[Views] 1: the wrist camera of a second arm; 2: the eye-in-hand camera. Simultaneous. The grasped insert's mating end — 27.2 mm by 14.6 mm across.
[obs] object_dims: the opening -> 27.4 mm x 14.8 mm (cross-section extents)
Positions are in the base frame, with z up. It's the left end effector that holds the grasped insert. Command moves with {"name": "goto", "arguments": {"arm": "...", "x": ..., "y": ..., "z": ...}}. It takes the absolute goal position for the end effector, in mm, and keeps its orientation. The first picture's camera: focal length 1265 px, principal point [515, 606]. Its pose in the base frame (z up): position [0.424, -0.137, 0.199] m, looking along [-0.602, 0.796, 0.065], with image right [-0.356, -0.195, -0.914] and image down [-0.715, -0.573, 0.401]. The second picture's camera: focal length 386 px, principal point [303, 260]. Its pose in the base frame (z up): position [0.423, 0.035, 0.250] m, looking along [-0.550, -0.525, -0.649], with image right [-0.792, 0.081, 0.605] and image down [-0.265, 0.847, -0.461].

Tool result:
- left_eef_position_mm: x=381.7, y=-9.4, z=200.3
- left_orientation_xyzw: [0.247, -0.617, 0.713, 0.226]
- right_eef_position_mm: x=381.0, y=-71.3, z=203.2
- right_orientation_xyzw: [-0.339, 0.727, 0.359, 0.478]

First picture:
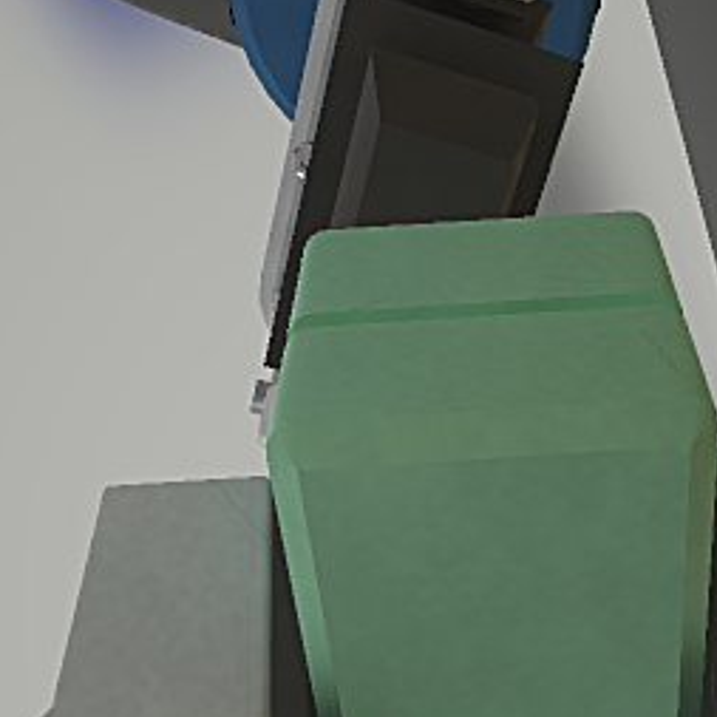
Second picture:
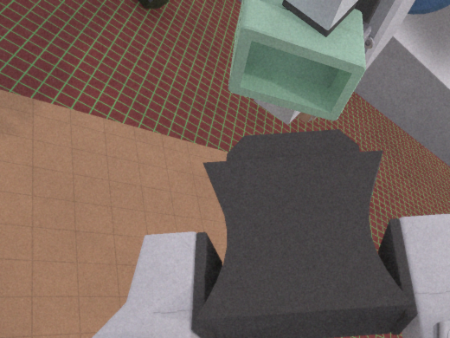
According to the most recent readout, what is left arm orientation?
[0.247, -0.617, 0.713, 0.226]

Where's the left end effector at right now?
x=381.7, y=-9.4, z=200.3
